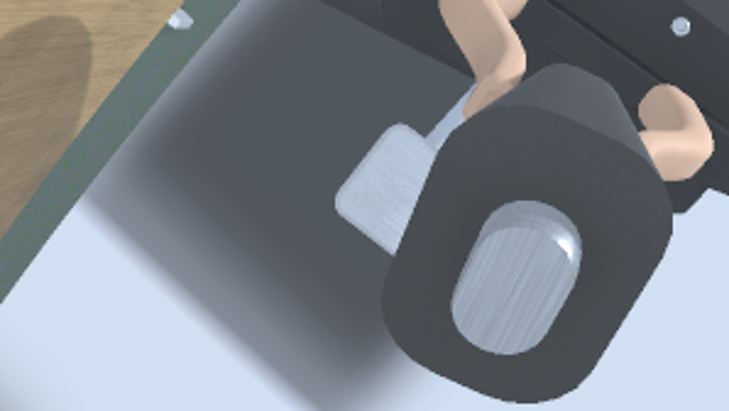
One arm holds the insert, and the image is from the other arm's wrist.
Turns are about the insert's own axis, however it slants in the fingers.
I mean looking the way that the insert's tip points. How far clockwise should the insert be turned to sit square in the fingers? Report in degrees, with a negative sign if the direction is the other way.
-11.2
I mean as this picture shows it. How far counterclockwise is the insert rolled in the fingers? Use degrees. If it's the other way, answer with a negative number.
11.2
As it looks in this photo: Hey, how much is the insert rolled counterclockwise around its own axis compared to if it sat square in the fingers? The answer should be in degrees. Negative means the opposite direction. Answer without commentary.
11.2
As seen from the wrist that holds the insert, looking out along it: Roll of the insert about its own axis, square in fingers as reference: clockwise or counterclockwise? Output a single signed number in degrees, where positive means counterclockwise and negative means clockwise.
-11.2
